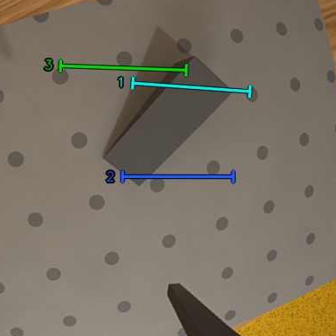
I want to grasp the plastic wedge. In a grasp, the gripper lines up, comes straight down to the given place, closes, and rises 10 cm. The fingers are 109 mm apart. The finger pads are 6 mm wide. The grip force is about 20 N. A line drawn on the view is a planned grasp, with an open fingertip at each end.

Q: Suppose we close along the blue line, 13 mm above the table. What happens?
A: The fingers miss it, and close on air.
